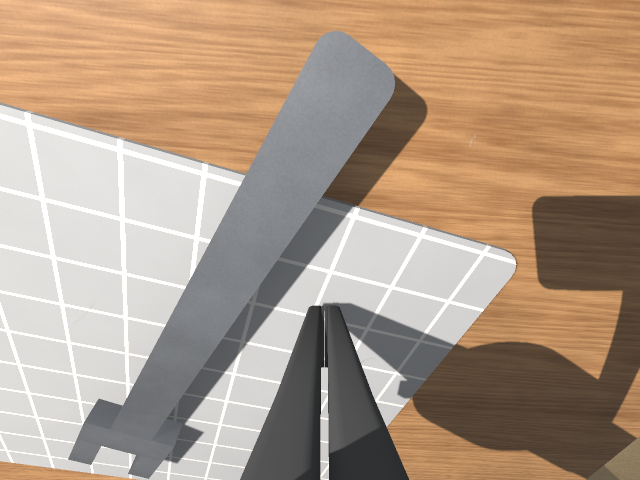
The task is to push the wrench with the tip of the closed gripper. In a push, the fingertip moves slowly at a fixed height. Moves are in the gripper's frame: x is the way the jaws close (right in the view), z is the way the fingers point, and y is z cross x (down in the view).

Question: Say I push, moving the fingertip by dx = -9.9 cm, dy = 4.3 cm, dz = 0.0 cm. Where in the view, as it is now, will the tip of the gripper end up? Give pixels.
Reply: [138, 367]

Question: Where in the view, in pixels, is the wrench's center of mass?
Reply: [176, 357]

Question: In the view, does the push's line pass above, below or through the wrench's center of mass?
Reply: Through it

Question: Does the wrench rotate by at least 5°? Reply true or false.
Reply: false
